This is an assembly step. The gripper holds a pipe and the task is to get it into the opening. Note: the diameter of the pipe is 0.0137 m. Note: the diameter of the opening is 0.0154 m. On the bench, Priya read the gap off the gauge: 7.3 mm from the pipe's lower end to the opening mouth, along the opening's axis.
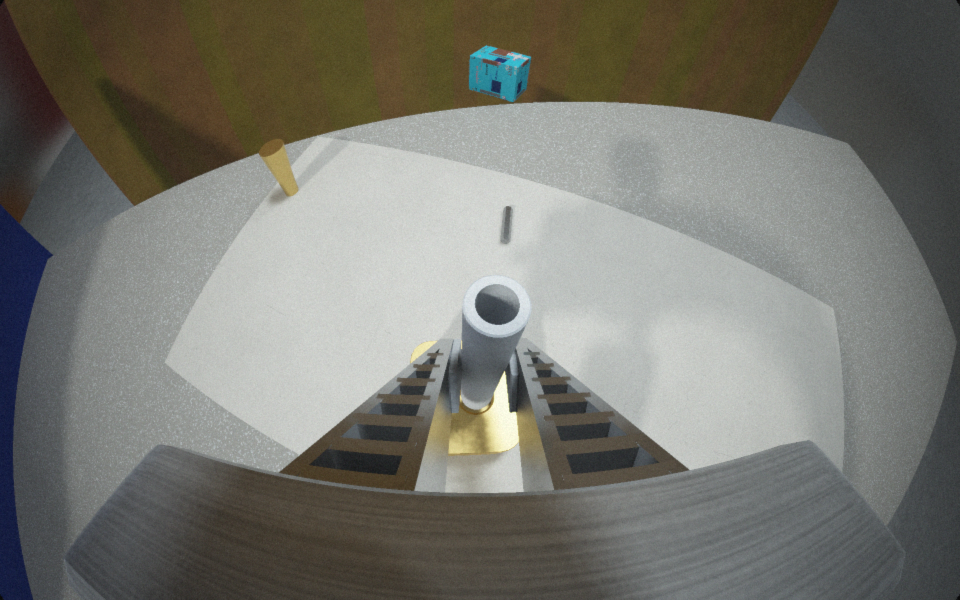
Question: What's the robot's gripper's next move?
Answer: It's lined up and straight, so push it straight in.
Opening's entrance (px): (475, 396)
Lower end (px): (476, 394)
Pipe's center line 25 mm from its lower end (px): (479, 381)
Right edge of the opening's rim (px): (492, 396)
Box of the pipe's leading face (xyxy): [460, 379, 491, 409]
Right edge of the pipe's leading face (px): (491, 394)
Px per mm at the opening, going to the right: 2.2
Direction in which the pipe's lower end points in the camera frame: [-0.05, 0.44, 0.89]
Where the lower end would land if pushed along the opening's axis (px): (475, 397)
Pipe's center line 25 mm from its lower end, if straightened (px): (478, 381)
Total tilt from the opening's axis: 0.6 deg
